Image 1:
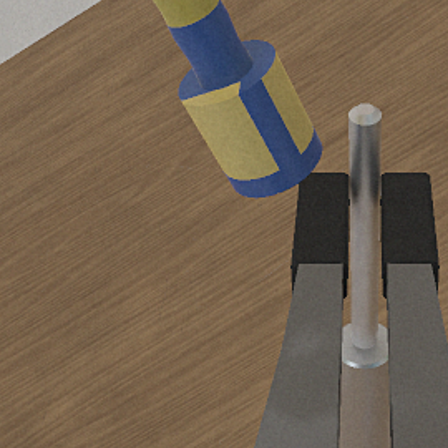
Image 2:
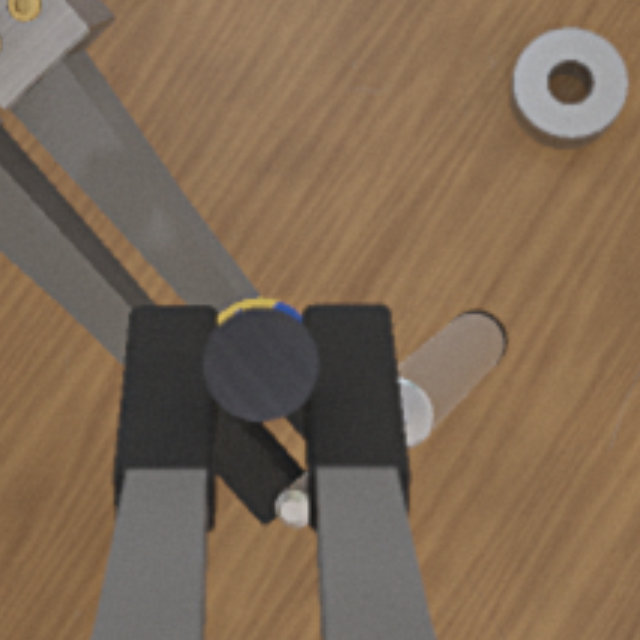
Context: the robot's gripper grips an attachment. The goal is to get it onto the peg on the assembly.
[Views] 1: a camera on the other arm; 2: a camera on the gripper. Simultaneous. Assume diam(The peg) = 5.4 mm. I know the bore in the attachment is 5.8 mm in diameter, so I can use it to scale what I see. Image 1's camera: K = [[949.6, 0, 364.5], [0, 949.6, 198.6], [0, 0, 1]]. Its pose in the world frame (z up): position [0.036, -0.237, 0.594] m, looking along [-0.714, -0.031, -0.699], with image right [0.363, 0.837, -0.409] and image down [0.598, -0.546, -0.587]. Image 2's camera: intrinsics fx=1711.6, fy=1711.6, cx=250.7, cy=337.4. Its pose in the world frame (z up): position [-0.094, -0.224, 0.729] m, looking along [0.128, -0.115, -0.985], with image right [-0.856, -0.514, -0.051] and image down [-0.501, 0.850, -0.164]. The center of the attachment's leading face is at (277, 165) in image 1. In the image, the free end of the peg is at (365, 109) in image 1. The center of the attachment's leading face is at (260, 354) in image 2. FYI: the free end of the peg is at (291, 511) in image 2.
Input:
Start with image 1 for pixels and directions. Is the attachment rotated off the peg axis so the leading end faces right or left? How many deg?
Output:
right, 20 deg

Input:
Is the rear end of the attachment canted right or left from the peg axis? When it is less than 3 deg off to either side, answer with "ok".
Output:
left

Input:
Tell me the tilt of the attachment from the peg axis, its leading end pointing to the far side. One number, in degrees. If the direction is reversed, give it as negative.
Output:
-5

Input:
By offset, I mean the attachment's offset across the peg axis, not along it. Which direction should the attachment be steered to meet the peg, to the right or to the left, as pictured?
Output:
It should be steered to the right.

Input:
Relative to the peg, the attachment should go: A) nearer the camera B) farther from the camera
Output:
B

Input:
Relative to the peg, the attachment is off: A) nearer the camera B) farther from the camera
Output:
A

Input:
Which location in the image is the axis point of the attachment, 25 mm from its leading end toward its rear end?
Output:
(197, 18)

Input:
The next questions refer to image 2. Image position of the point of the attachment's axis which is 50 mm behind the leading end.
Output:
(260, 359)

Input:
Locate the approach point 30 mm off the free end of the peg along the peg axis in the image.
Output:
(217, 579)

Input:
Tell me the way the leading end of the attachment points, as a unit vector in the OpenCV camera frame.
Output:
[0.01, 0.00, 1.00]

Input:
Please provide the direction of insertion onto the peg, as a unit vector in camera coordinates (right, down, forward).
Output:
[0.31, -0.18, 0.93]

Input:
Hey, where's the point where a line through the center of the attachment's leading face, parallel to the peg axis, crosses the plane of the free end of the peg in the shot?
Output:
(271, 348)

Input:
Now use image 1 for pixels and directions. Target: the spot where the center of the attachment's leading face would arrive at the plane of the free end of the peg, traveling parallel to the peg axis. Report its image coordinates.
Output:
(279, 189)

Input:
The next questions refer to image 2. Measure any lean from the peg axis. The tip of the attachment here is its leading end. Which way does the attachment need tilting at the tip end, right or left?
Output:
Right

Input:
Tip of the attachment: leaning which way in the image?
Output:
Left

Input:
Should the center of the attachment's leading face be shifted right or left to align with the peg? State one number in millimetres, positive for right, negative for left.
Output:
3

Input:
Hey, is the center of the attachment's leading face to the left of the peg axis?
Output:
yes
